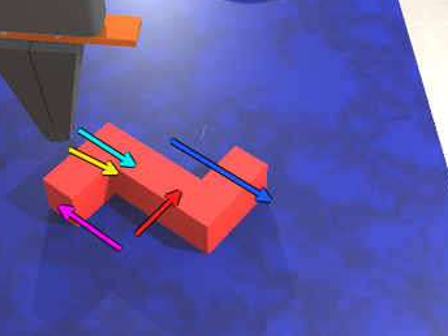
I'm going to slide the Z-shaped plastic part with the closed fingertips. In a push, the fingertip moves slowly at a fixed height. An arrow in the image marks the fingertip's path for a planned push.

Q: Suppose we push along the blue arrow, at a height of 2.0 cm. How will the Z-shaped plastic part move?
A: It slides, and turns clockwise by about 25° (seen from above).

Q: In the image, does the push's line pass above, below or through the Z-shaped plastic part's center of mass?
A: Above it

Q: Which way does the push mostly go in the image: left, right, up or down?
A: right

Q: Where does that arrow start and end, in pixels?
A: From (172, 141) to (268, 199)
